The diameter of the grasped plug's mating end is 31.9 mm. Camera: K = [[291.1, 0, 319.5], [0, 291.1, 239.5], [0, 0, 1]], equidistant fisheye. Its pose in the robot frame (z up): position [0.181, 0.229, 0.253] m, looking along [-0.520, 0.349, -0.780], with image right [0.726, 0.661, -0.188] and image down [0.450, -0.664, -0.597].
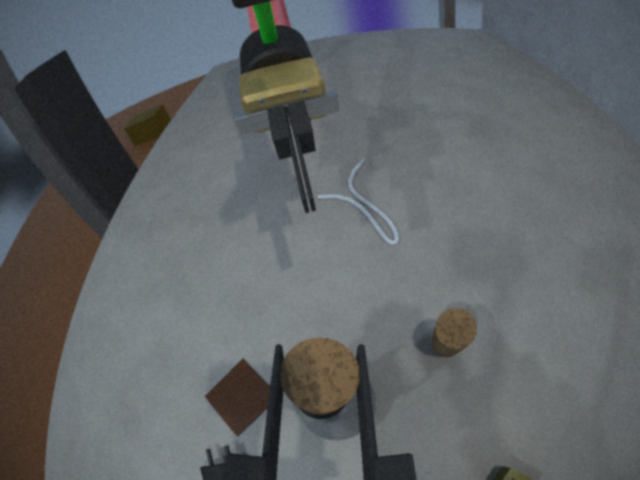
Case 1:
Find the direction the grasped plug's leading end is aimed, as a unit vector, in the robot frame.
[-0.11, -0.15, -0.98]
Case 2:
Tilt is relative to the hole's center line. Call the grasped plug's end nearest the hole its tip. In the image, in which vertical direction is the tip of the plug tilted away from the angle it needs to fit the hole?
Down
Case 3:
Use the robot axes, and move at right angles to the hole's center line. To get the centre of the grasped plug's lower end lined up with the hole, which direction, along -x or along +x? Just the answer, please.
-x
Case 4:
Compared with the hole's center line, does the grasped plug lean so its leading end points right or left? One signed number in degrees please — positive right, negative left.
-11
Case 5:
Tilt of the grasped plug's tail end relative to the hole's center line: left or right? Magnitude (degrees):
11° right
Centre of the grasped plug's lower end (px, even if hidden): (319, 389)
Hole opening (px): (321, 392)
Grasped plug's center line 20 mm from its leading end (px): (319, 382)
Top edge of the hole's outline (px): (320, 366)
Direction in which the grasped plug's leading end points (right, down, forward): [0.00, 0.64, 0.77]
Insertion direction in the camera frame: [0.19, 0.60, 0.78]
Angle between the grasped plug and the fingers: 71°
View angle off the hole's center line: 13°
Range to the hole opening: 17.7 cm
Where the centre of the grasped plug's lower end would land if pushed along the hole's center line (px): (324, 392)
